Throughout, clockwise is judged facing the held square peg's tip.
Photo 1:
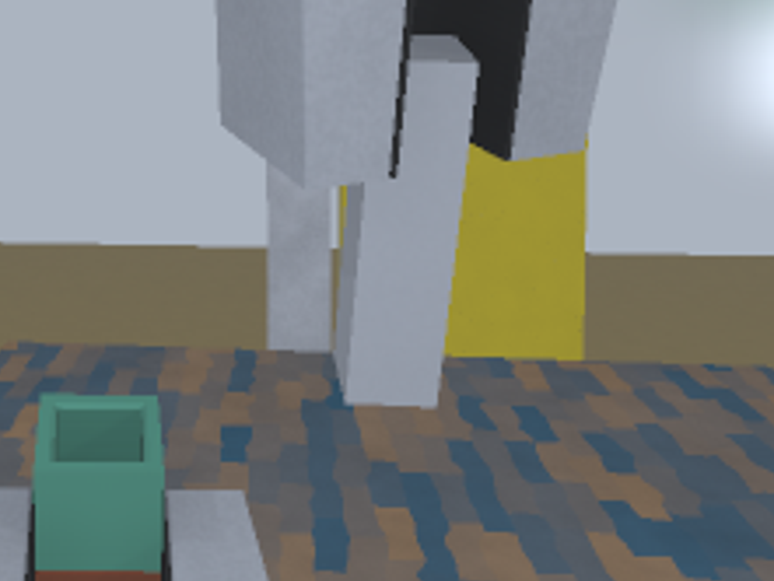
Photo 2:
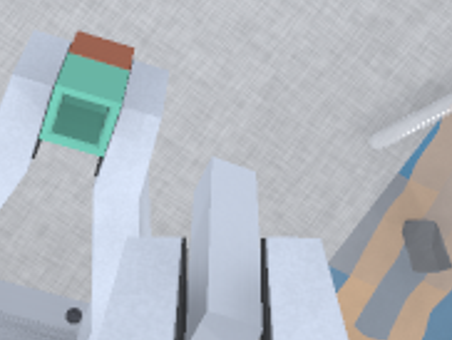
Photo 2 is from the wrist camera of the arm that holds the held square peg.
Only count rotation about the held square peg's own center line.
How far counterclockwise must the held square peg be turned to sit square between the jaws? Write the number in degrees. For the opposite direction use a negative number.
-23
